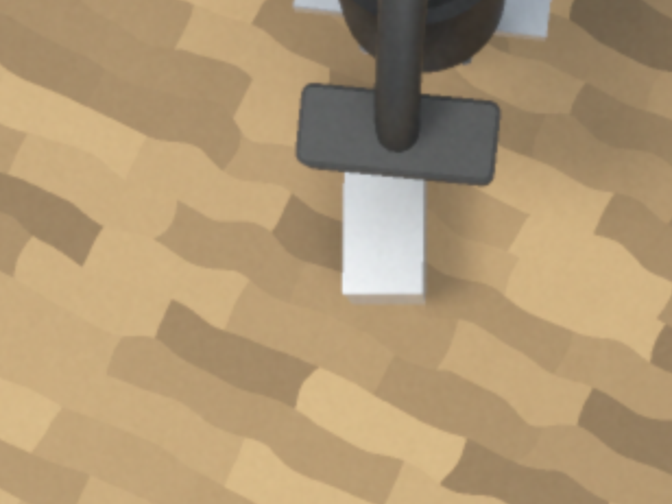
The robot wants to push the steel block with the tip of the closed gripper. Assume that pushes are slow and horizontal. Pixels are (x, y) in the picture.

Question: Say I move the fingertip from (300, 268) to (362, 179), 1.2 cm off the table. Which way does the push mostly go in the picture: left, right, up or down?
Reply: up

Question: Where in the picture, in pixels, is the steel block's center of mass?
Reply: (386, 211)

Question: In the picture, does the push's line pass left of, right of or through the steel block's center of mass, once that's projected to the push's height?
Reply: Left of it

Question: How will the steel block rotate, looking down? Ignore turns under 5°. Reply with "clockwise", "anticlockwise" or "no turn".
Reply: clockwise
